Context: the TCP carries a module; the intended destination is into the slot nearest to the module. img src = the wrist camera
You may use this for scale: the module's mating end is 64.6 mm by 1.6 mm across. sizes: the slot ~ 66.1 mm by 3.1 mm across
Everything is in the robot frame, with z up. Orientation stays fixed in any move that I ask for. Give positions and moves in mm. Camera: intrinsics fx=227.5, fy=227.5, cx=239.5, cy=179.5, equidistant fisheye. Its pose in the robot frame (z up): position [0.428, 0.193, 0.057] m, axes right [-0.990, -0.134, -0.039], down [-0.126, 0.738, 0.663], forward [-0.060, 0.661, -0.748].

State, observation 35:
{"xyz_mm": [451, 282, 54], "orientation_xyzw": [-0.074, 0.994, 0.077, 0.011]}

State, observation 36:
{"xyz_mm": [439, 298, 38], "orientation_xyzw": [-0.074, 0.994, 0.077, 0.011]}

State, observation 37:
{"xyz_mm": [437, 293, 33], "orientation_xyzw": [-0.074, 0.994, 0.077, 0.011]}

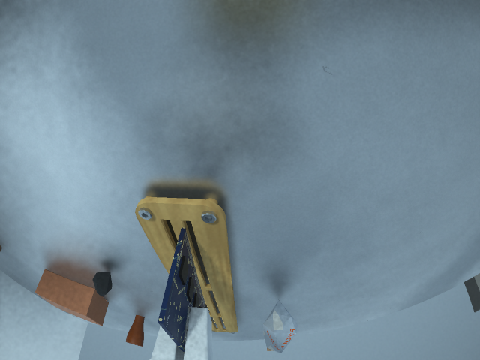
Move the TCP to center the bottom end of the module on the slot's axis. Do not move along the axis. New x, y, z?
[436, 292, 33]
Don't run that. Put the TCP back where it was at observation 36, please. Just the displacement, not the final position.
[2, 5, 5]
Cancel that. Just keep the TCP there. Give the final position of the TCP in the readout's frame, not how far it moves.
[437, 293, 33]
